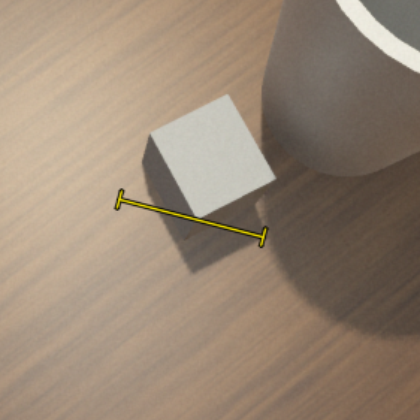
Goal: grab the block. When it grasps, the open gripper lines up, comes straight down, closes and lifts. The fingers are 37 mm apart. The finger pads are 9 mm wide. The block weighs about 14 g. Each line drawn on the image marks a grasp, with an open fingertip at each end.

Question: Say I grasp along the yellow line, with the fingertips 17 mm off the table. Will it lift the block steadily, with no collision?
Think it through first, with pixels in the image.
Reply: Open fingertips: [119, 199] and [263, 237]
Way in: clear.
The fingers overlap it by 14 mm from their tips.
They meet a corner or a slope.
That's too steep for friction to hold.
Answer: No
